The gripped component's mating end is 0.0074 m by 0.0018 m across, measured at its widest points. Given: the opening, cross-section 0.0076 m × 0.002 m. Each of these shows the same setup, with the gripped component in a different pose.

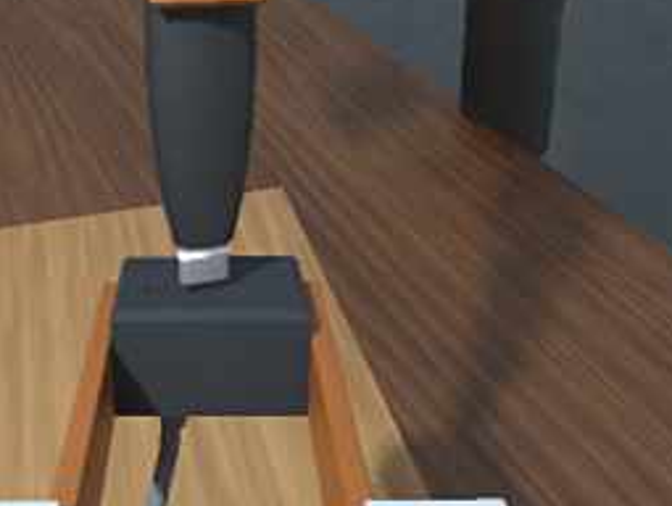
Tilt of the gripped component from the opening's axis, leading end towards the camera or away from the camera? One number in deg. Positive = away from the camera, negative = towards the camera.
2
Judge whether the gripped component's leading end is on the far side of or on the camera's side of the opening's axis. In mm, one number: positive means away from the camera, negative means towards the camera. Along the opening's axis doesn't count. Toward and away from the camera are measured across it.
-0.6
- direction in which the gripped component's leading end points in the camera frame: [0.01, 0.92, 0.38]

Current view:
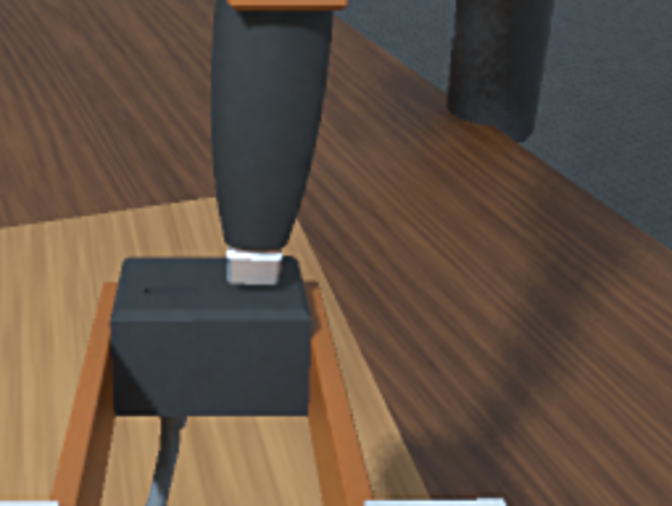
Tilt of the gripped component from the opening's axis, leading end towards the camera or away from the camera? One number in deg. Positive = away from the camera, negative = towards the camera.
5
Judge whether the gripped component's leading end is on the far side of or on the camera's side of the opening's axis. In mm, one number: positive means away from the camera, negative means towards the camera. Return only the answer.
-1.9
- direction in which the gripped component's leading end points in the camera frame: [-0.05, 0.91, 0.42]

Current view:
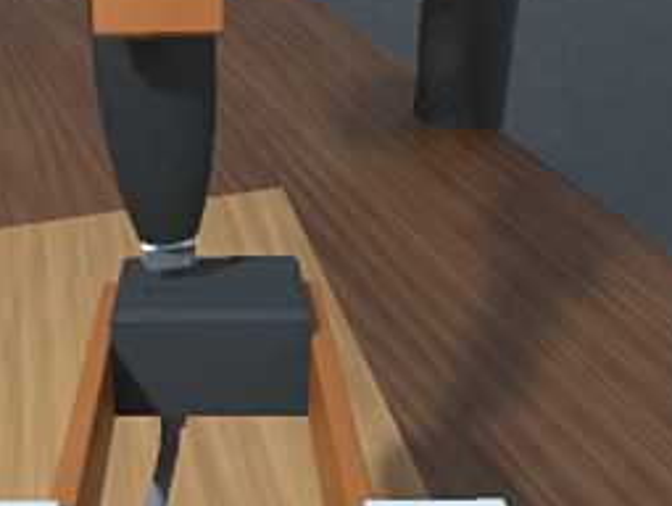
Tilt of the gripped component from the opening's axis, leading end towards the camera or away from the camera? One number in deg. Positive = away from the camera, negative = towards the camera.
20
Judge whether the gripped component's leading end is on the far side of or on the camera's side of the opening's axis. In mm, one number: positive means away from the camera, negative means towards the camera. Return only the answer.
1.7
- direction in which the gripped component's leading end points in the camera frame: [0.03, 0.76, 0.65]

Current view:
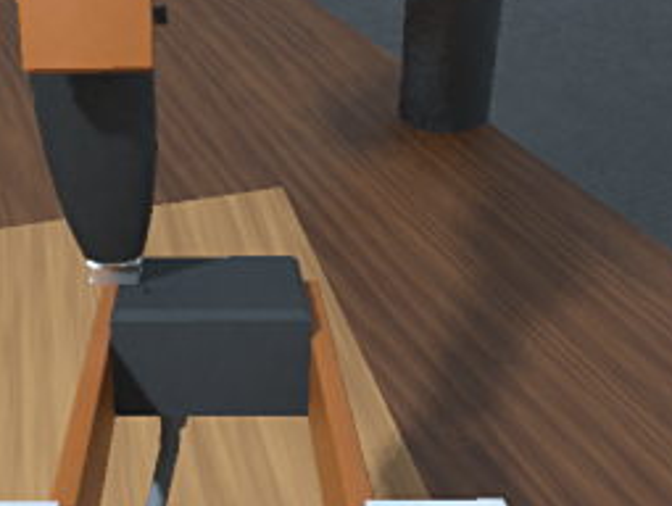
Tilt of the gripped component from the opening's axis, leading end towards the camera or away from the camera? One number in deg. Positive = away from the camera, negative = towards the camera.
23
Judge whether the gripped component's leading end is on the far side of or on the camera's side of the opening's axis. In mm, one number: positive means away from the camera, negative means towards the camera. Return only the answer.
2.9
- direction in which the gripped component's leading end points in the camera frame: [0.02, 0.73, 0.68]

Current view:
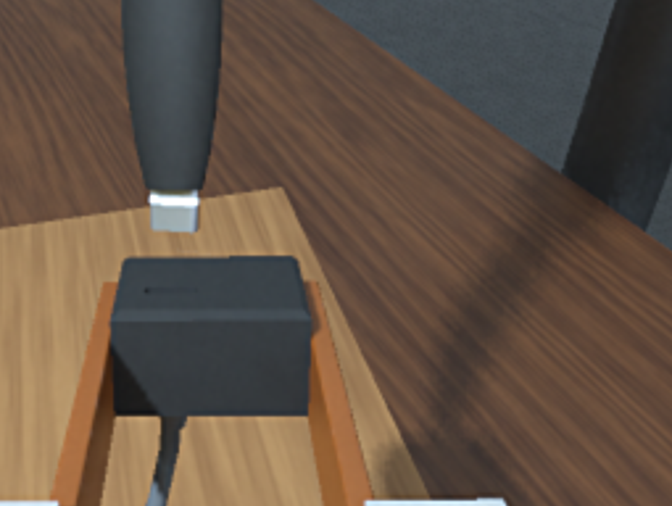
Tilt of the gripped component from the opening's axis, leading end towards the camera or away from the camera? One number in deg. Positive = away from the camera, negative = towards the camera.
-10
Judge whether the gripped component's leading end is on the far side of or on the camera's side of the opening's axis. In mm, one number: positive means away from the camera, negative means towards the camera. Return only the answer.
4.6
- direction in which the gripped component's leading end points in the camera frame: [0.01, 0.98, 0.17]

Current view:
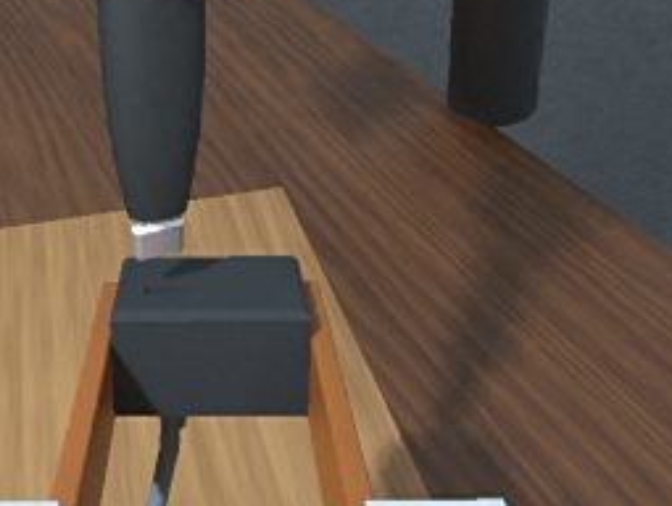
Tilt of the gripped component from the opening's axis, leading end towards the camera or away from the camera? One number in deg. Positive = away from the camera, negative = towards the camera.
0
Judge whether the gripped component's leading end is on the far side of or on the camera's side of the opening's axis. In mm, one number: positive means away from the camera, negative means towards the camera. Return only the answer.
0.1
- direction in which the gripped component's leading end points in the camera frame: [0.01, 0.94, 0.35]

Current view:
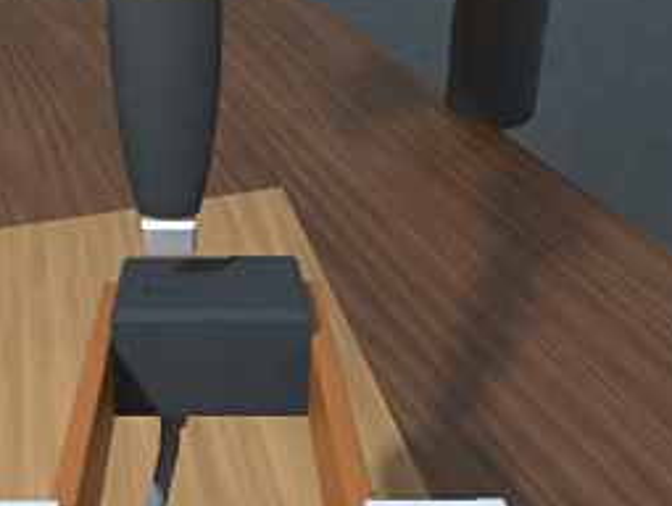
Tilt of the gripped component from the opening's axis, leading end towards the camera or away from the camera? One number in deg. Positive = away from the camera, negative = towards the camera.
0
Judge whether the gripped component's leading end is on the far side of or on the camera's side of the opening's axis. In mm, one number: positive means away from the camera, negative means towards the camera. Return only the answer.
0.0
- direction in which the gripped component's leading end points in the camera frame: [0.01, 0.94, 0.35]

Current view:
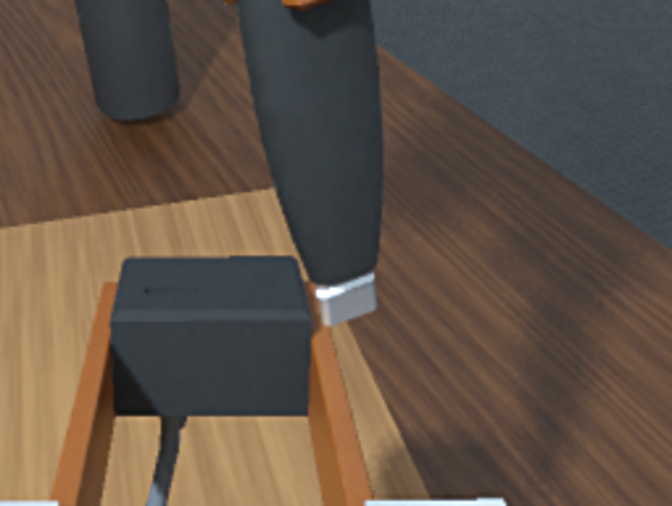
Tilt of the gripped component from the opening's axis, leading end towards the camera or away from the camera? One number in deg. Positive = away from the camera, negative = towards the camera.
3
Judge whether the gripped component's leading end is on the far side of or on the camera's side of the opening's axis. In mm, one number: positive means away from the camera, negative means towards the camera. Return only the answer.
-18.3
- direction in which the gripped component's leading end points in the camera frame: [0.19, 0.91, 0.38]
